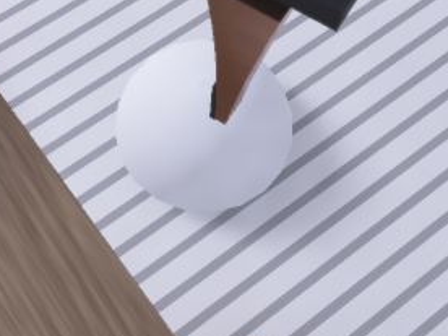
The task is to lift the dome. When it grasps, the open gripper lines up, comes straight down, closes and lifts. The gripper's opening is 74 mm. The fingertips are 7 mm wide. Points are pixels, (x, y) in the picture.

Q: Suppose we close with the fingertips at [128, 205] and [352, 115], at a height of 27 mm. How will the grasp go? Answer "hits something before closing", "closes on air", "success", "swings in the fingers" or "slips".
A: closes on air
